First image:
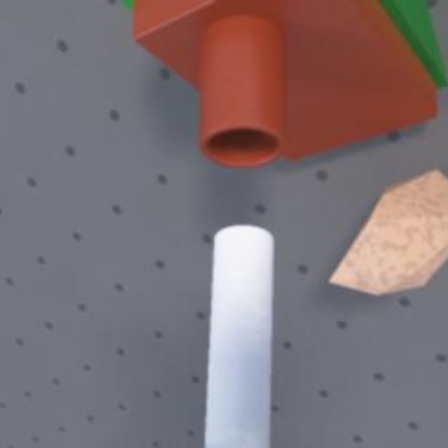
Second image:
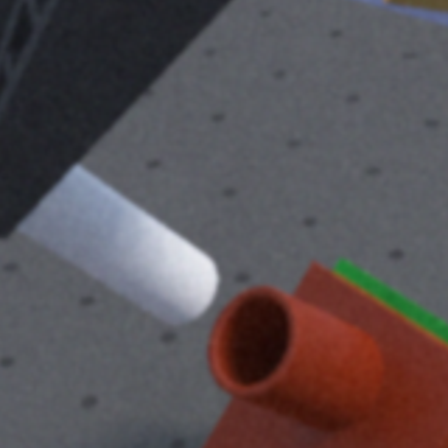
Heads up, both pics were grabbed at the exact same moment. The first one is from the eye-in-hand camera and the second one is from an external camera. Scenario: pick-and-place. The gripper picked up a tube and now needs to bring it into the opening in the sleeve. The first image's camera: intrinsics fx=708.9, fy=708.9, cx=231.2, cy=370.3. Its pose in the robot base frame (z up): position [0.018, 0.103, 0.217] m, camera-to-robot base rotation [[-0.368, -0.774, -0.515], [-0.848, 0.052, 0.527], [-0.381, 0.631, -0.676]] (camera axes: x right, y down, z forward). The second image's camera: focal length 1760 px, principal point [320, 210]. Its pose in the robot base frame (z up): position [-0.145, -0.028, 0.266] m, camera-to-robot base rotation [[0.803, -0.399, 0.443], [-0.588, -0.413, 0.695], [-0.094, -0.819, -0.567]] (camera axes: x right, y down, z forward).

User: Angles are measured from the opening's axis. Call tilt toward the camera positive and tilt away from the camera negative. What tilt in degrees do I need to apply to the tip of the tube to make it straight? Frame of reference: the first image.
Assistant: +6.7°
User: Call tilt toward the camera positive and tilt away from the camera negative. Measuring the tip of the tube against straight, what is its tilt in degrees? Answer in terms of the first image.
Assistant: -6.7°
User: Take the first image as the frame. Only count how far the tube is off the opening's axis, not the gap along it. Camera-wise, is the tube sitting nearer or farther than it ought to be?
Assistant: nearer
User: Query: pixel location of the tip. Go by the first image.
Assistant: [244, 240]
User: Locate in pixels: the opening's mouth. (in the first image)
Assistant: [242, 148]
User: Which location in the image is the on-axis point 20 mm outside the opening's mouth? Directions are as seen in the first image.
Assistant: [242, 231]
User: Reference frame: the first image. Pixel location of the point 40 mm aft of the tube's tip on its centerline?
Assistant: [238, 420]
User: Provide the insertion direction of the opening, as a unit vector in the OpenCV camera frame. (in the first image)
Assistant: [0.00, -0.98, 0.18]
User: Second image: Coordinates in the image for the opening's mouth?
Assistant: [250, 340]
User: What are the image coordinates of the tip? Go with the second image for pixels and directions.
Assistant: [184, 288]
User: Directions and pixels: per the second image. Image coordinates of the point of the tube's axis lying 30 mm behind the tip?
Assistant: [73, 214]
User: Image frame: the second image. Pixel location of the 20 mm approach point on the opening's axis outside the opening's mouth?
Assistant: [177, 307]
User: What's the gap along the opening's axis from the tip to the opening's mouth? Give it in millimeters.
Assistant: 24 mm
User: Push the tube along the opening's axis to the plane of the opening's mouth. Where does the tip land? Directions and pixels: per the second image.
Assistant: [272, 329]
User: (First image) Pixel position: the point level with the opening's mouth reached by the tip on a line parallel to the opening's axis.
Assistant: [244, 138]
